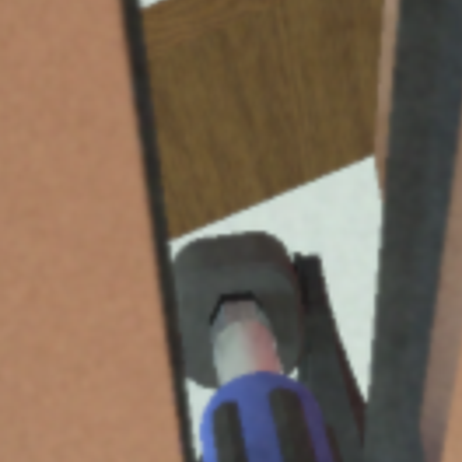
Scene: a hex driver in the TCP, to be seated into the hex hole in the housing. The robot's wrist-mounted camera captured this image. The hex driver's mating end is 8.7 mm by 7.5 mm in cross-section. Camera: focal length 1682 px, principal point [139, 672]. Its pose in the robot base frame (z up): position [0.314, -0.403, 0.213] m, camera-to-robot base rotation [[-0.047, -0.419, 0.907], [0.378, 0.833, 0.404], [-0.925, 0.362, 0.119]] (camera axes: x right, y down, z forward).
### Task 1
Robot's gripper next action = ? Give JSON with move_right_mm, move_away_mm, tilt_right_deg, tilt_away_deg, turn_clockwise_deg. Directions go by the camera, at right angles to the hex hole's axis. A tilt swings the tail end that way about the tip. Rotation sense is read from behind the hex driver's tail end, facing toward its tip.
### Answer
{"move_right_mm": 0.0, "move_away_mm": 0.0, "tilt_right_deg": 0, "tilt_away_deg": 0, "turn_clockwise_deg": 0}

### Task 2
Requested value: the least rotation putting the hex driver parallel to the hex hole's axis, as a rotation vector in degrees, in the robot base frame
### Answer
[0, 0, 0]

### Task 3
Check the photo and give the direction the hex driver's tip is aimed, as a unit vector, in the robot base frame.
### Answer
[0.99, -0.10, -0.07]

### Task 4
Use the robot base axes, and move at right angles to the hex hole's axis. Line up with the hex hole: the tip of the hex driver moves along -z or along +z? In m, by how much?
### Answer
0.0000 m

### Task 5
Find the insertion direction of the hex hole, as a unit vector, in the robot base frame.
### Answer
[0.99, -0.10, -0.07]
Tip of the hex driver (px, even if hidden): [240, 325]
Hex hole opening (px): [238, 318]
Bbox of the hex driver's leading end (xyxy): [215, 302, 264, 347]
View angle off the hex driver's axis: 20°
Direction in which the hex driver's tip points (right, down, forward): [-0.02, -0.52, 0.85]
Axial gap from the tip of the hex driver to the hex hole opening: 0.0029 m
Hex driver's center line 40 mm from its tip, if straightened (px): [262, 436]
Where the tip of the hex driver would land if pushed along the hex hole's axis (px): [238, 318]
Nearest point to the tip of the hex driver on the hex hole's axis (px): [240, 325]
